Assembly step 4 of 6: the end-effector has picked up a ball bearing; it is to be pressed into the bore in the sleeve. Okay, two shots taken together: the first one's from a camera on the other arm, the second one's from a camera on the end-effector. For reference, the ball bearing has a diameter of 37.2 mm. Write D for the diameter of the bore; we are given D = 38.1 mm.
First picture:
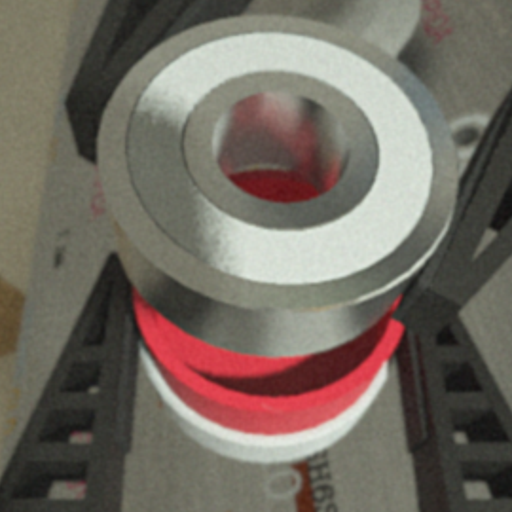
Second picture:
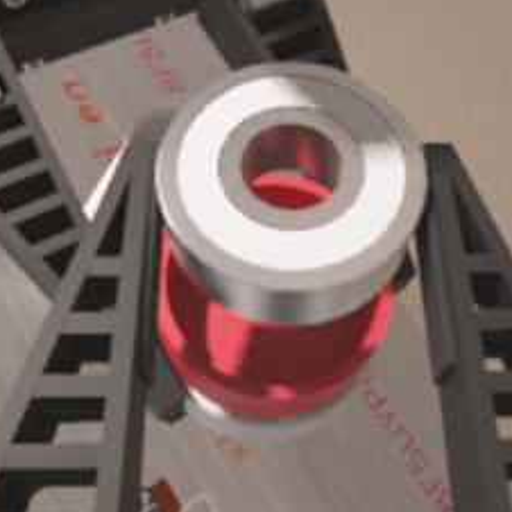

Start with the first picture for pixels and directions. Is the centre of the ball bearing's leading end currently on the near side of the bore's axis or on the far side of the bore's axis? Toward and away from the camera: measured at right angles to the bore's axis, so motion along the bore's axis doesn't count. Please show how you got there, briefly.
The first picture: leading end at [267, 212], bore at [270, 278]
The second picture: leading end at [288, 208], bore at [274, 277]
Let g be the gap along the axis, d the offset away from the first picture's camera, and s the offset to the right in the first picture
s ≈ -1.2 mm
In the first picture it looks 8.0 mm out along the axis: 0.48 g + 0.88 d + 0.01 s = 8.0
In the second picture it looks 10.6 mm out along the axis: 0.41 g - 0.73 d - 0.55 s = 10.6
Solving: g = 20.5 mm, d = -2.1 mm
Answer: near side

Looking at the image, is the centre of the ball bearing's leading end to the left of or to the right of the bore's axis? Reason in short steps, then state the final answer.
Leading end at [267, 212], bore at [270, 278]
Gap along the axis ≈ 20.6 mm
Pushed straight in, it lands at [261, 290]
Its miss has a component of 8.1 px left
Scale that way ≈ 6.54 px/mm
Offset = 8.1 / 6.54 = 1.2 mm
Answer: left

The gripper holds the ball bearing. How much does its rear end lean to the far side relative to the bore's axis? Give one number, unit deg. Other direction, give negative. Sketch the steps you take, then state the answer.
If it were straight, the ball bearing would be seen about 35° from end-on
It's seen about 33° from end-on
Its rear end leans 35 - 33 = 2° to the near side, so its leading end points to the far side
Answer: -2

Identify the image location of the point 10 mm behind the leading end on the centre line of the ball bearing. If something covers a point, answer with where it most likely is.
[278, 160]

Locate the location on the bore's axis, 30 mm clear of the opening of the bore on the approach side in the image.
[284, 146]

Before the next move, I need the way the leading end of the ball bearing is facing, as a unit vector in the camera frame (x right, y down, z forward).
[-0.07, 0.39, 0.92]

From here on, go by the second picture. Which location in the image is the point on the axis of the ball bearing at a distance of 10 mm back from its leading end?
[290, 174]

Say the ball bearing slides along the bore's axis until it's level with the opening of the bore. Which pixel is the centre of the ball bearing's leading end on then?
[275, 264]
